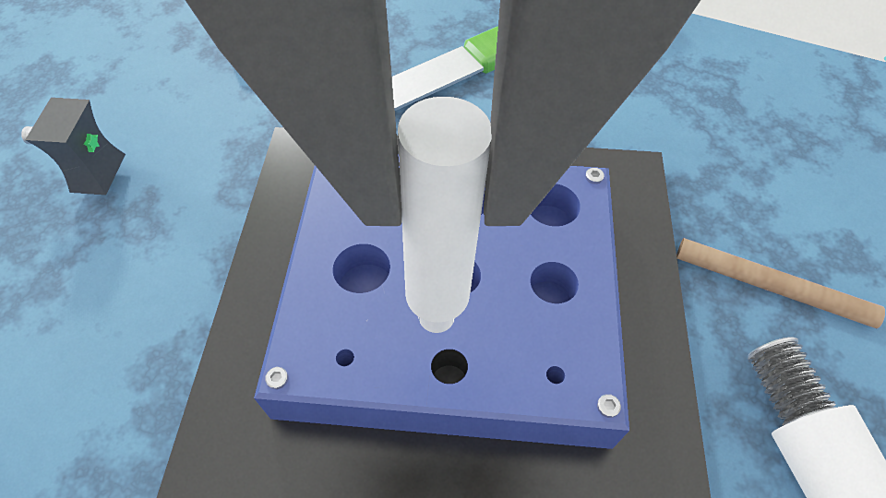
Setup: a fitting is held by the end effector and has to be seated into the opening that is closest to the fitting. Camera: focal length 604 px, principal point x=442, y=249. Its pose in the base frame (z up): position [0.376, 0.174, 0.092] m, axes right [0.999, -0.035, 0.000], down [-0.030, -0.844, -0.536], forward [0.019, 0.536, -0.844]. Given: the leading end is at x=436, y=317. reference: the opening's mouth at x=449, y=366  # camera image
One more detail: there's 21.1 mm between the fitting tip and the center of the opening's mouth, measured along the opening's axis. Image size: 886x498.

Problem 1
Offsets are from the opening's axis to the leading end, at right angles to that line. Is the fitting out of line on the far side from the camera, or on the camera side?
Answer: On the far side from the camera, 4.8 mm.
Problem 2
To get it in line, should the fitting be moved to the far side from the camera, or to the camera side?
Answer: To the camera side, 4.8 mm.
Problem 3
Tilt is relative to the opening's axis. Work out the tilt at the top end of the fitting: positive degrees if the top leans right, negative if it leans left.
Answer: +2°
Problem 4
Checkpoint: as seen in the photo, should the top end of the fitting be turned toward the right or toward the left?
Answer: left
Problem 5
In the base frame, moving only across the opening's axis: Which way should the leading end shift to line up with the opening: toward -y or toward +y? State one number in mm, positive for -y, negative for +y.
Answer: 4.9
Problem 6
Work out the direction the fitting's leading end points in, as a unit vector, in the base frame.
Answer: [-0.03, 0.00, -1.00]
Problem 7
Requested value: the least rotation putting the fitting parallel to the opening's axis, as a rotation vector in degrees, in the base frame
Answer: [0, -2, 0]
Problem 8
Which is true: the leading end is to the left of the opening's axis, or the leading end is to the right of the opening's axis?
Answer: left
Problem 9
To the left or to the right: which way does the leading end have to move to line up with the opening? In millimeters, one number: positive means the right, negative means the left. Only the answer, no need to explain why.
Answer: 3.4
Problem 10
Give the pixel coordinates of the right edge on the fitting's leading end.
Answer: x=453, y=317
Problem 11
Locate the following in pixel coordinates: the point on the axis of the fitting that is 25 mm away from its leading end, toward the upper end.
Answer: x=438, y=266
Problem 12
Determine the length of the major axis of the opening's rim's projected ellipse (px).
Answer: 37 px
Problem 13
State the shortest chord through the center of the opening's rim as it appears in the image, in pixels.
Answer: 35 px
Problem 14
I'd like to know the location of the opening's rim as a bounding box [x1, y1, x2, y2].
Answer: [430, 348, 468, 384]
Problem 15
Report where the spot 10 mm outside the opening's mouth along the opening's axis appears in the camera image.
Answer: x=449, y=352
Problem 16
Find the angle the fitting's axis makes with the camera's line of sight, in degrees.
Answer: 26 deg
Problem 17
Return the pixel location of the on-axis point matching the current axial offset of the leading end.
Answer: x=450, y=334
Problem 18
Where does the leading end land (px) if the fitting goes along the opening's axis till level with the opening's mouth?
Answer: x=437, y=350
